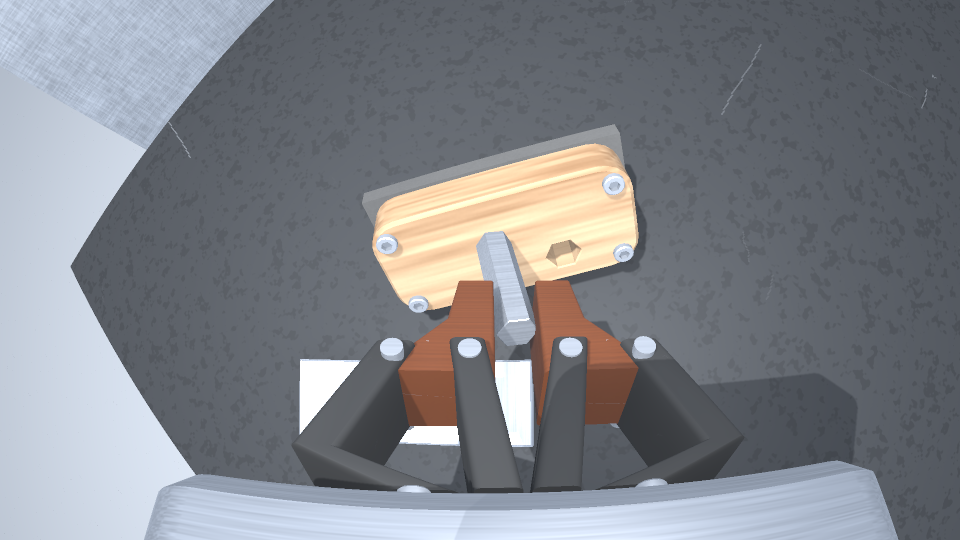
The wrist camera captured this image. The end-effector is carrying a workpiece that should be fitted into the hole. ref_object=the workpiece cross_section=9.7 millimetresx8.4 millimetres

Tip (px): (493, 243)
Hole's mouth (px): (563, 254)
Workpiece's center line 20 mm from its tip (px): (507, 294)
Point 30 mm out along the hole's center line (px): (584, 332)
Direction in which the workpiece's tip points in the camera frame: [-0.15, -0.65, 0.75]
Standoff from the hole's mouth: 3.7 mm
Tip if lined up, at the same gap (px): (566, 262)
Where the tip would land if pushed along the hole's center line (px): (492, 235)
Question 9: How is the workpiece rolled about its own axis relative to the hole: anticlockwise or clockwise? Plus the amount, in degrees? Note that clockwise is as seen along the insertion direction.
16° clockwise
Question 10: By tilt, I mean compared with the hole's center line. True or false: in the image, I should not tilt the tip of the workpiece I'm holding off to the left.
True
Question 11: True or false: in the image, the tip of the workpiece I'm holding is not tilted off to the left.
False
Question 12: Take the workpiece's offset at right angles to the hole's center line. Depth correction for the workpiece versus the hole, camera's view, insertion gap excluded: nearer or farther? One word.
farther
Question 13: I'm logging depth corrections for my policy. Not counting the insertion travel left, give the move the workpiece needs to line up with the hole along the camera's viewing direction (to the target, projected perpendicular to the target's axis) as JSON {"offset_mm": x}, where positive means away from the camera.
{"offset_mm": 12.1}
